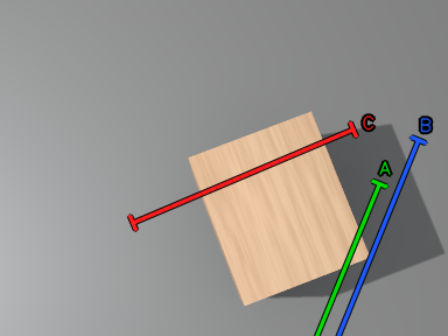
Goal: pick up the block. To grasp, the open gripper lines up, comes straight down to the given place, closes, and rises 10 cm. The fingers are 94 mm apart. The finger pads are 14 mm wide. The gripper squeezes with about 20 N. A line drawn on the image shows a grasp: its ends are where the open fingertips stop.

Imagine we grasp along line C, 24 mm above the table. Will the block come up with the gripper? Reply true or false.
true
